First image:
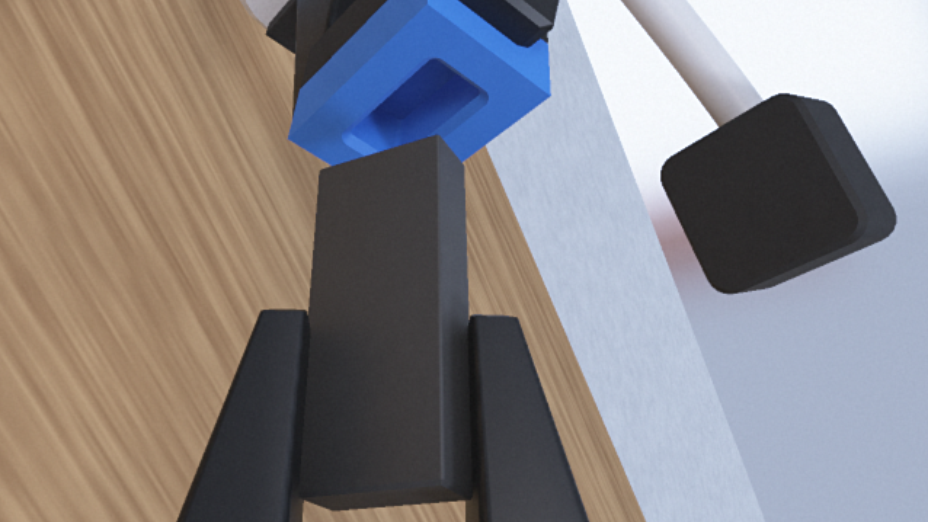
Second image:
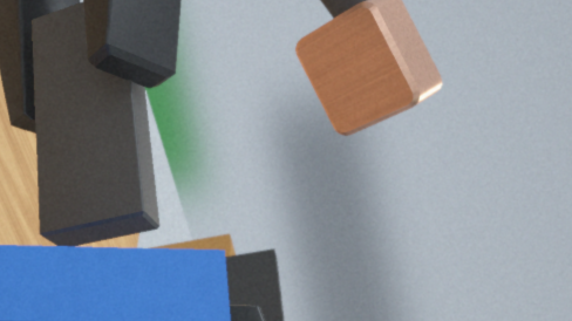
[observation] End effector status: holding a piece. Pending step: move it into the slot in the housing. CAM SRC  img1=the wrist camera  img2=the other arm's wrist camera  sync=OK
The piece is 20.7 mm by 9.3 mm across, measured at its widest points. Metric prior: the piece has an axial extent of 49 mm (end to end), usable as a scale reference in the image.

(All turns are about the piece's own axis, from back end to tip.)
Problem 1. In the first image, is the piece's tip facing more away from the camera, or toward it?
Away
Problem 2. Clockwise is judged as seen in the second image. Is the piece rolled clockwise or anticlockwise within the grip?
Clockwise
